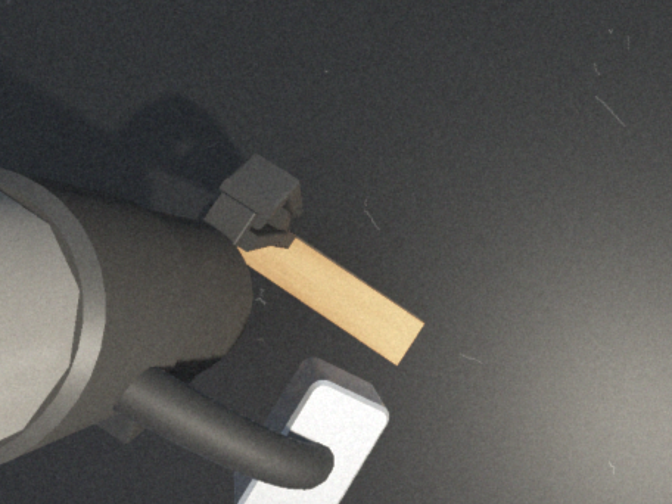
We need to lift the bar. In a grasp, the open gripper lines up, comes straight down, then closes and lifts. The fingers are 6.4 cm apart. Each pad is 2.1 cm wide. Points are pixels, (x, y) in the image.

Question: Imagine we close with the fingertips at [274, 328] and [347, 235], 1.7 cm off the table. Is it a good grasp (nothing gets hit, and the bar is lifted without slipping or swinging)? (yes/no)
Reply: no
